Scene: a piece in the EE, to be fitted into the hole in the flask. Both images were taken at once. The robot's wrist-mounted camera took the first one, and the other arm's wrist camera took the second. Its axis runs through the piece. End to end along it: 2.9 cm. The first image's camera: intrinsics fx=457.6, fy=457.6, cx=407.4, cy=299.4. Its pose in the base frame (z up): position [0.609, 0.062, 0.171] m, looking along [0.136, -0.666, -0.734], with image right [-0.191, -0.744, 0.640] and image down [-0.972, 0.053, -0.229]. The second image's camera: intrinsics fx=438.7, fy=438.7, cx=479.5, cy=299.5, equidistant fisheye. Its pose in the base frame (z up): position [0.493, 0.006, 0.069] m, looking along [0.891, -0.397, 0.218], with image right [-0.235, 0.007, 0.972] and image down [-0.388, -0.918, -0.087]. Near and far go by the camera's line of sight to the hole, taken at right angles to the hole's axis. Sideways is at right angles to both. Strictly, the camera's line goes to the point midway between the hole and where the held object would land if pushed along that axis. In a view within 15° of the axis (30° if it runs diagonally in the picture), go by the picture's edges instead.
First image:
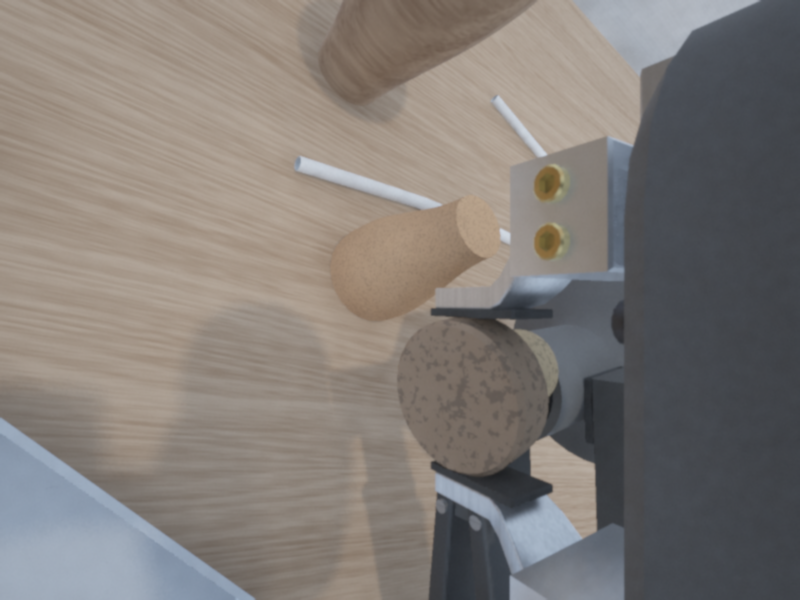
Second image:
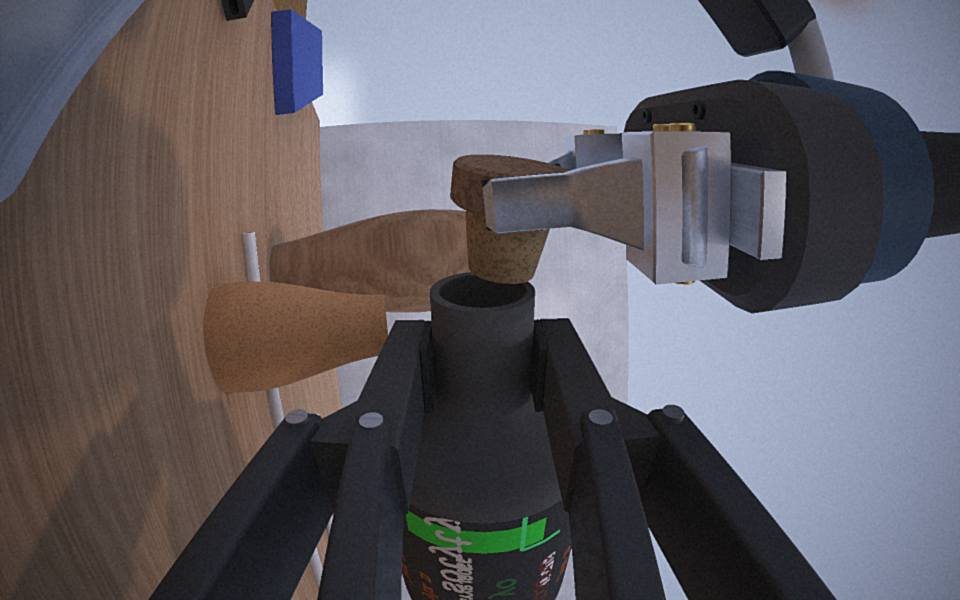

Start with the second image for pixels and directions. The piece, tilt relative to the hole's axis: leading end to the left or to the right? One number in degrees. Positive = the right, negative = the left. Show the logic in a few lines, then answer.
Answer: Leading end at [501, 269]
20 mm back along its center line: [511, 199]
If it were straight, that would be at [502, 198]
The difference has a component of 8.8 px to the right
At about 3.8 px/mm, that's 8.8 / 3.8 = 2.3 mm
Its back end leans asin(2.3 / 20) = 7° that way, so its leading end points to the left
Answer: -7
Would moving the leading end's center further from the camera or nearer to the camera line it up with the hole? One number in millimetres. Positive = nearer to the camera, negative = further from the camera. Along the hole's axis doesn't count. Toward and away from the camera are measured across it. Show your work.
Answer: The second image: leading end at [501, 269], hole at [482, 289]
The first image: leading end at [522, 366], hole at [513, 388]
Let g be the gap along the axis, d the offset away from the second image's camera, and s the offset to the right in the second image
s ≈ 5.1 mm
In the second image it looks 5.6 mm out along the axis: 0.93 g + 0.38 d - 0.01 s = 5.6
In the first image it looks -4.4 mm across the axis (down is positive): -0.92 d + 0.4 s = -4.4
Solving: g = 3.2 mm, d = 7.0 mm
Answer: 7.0
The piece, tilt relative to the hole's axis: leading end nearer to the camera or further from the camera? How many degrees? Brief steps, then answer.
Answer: If it were straight, the piece would be seen about 70° from end-on
It's seen about 67° from end-on
Its back end leans 70 - 67 = 3° nearer to the camera, so its leading end points further from the camera
Answer: further, 3°
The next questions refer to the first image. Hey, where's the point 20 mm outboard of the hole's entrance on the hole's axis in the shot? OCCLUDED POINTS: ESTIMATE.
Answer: [461, 404]
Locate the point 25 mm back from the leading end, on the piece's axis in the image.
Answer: [463, 393]
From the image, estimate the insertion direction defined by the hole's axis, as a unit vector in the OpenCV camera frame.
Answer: [0.75, -0.06, 0.66]
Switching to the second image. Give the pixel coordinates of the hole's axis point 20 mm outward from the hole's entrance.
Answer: [482, 215]
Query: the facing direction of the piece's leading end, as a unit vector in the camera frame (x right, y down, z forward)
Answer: [-0.11, 0.88, 0.46]
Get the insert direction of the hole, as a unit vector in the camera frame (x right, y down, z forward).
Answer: [0.01, 0.92, 0.40]
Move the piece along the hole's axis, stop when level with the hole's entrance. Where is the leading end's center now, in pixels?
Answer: [501, 280]
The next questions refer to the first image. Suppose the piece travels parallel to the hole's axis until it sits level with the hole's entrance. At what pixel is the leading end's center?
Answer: [529, 364]
